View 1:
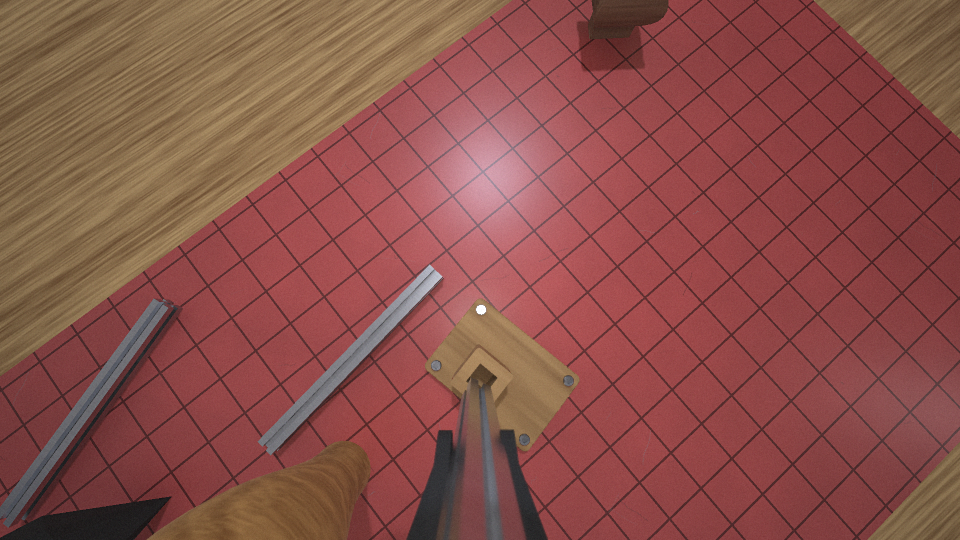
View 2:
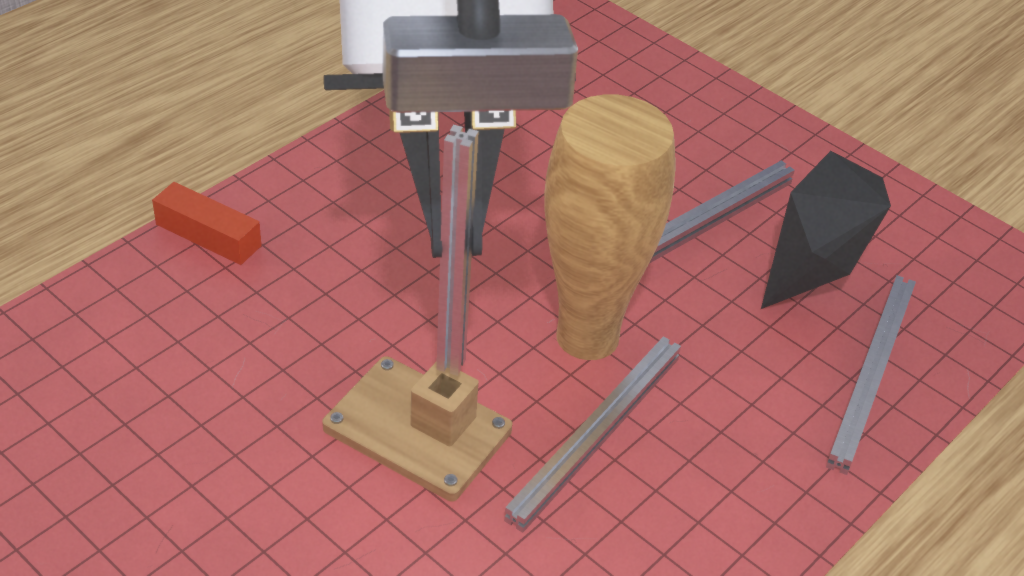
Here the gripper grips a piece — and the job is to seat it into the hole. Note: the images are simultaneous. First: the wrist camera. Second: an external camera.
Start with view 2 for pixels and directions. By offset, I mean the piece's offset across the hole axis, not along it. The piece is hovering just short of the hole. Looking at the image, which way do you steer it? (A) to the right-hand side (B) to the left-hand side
B
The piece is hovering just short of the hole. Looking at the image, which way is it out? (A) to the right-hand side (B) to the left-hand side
A
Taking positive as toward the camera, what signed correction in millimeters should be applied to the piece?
+4.4 mm
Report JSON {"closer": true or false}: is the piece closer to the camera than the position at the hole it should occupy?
{"closer": false}
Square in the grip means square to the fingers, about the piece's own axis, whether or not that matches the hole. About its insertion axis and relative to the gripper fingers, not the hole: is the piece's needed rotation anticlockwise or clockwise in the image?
anticlockwise
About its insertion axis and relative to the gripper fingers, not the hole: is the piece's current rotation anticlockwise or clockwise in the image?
clockwise
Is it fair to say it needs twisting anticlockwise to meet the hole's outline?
No
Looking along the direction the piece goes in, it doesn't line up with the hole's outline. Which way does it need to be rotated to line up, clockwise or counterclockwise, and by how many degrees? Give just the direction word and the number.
clockwise 13
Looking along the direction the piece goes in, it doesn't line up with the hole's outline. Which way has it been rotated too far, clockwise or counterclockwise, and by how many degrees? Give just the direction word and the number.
counterclockwise 13
